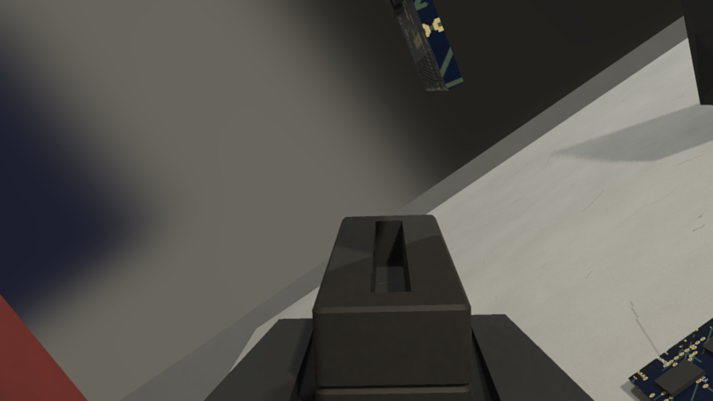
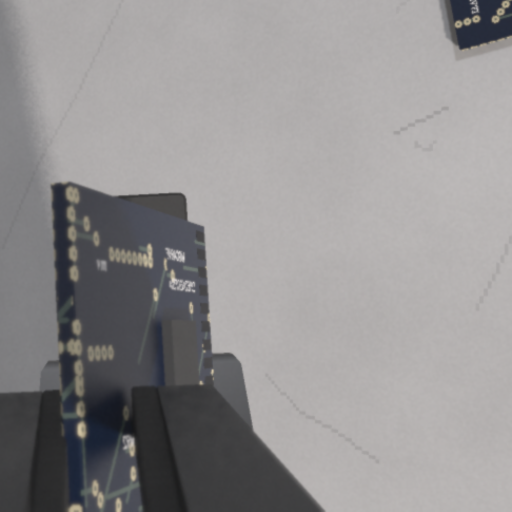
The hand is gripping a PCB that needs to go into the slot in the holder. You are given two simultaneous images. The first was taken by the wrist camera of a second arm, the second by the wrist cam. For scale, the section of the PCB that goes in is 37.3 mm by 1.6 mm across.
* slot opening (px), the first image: x=389, y=248
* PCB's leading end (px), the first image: x=441, y=88
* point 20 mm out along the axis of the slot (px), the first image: x=384, y=77
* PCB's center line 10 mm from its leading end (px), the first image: x=408, y=5
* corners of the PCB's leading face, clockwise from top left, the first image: x=425, y=91, x=436, y=87, x=464, y=84, x=447, y=90
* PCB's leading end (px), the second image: x=207, y=392
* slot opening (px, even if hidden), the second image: x=143, y=384
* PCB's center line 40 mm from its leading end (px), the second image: x=78, y=419
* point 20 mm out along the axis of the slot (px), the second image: x=151, y=390
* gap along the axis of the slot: 18.5 mm
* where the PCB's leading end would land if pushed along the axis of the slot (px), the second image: x=193, y=386
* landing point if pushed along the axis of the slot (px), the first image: x=443, y=248
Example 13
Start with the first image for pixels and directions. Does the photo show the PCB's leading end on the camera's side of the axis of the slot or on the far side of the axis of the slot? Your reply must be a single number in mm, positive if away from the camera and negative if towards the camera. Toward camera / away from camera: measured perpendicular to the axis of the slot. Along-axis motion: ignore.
-0.3
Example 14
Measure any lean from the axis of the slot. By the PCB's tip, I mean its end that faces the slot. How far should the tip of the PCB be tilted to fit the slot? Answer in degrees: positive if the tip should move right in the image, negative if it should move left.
-20°
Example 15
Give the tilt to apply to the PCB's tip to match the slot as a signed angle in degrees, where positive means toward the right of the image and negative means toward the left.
-20°
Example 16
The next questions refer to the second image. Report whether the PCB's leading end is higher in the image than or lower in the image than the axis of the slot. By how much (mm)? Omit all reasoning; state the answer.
lower, 0.3 mm
